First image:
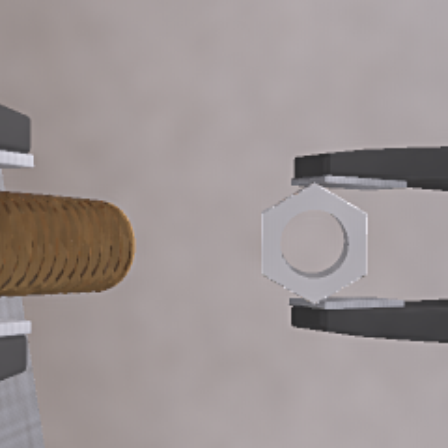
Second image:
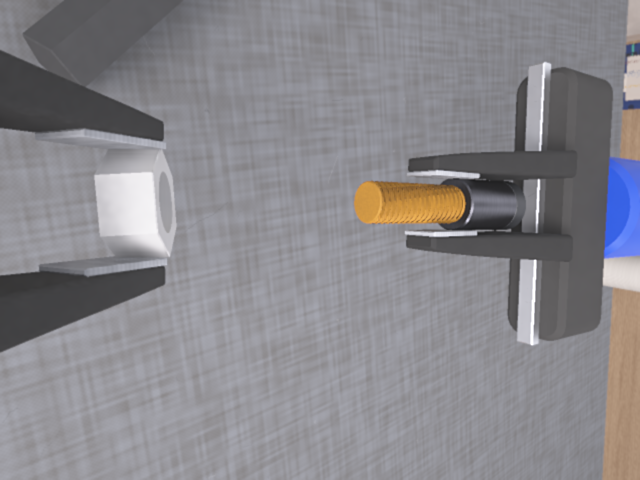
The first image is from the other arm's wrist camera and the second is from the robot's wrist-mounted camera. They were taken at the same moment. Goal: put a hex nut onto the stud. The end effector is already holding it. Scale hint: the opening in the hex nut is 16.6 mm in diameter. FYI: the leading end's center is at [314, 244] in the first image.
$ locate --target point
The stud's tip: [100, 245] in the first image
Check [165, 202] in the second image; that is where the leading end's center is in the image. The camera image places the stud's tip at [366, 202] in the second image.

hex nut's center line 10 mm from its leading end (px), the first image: [312, 241]
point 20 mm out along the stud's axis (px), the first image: [167, 247]
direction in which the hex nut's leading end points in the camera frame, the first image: [0.06, 0.08, -0.99]
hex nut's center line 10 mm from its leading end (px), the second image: [127, 204]
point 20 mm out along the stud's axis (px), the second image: [321, 201]
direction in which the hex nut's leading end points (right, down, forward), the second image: [0.99, -0.06, 0.10]
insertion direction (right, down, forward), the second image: [0.82, -0.02, 0.57]
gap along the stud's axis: 74.4 mm
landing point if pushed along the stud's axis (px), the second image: [375, 206]
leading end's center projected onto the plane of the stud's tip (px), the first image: [124, 237]
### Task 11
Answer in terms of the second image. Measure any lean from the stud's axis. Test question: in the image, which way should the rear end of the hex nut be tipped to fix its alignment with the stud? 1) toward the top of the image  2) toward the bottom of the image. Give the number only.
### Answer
1
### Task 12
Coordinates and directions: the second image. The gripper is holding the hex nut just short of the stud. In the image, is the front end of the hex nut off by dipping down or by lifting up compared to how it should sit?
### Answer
up
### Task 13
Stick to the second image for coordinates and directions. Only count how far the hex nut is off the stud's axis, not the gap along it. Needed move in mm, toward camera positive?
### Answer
-5.0 mm
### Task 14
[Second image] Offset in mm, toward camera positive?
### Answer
5.0 mm
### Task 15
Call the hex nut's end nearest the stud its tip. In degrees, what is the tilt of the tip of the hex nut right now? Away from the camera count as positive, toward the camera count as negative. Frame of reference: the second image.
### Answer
-29°
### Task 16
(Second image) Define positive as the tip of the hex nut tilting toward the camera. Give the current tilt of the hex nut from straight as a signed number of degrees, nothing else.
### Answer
29
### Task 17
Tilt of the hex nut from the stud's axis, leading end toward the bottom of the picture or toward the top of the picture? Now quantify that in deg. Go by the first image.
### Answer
4° down
